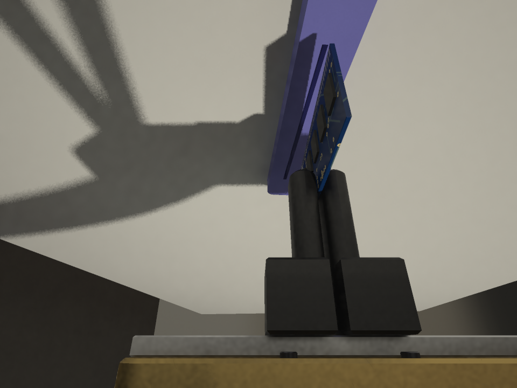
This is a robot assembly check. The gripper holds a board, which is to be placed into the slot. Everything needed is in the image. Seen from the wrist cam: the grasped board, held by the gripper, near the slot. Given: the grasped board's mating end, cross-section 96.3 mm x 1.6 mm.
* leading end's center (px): [309, 136]
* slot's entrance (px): [299, 131]
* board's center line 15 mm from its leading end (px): [313, 162]
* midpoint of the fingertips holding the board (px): [315, 179]
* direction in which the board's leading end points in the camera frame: [-0.02, -0.88, 0.48]
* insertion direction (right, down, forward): [0.00, -0.88, 0.48]
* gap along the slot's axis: 0.0103 m
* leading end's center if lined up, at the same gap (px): [300, 146]
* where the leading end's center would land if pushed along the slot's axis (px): [307, 120]
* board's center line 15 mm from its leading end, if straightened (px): [312, 162]
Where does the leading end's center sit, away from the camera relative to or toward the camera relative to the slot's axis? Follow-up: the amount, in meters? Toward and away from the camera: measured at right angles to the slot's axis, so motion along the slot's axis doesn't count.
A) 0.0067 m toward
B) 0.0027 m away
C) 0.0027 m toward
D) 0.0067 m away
A
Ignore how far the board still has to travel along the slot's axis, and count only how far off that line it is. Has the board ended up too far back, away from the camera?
No
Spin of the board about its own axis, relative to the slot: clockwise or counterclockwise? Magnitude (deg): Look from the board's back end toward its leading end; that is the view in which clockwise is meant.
4 degrees counterclockwise
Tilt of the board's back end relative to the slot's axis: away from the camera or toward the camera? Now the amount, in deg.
0 degrees
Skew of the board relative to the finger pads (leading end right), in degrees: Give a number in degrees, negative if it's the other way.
-1
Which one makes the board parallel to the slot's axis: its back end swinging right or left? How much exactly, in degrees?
1 degree left
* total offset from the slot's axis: 0.0082 m
